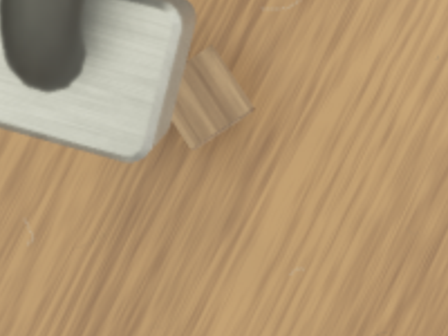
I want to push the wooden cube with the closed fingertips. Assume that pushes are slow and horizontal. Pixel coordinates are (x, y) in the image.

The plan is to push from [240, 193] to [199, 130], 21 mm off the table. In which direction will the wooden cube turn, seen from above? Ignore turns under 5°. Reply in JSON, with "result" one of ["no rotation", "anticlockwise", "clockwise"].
{"result": "clockwise"}

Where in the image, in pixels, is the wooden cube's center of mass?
[203, 98]

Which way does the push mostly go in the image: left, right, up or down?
up
